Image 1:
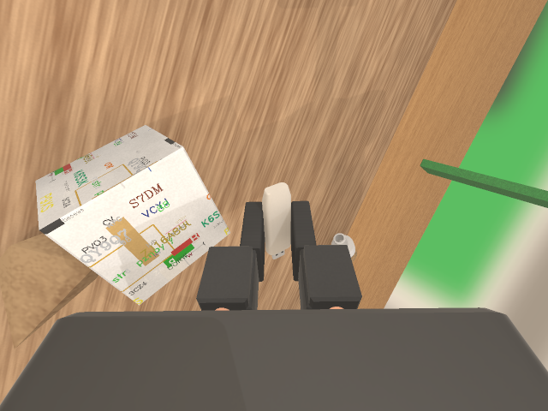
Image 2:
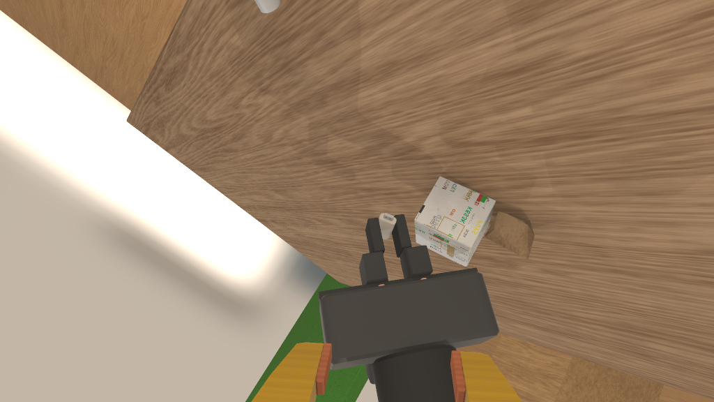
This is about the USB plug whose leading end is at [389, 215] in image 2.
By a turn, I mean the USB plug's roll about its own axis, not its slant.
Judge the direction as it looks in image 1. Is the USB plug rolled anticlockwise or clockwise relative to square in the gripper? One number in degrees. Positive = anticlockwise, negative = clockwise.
31
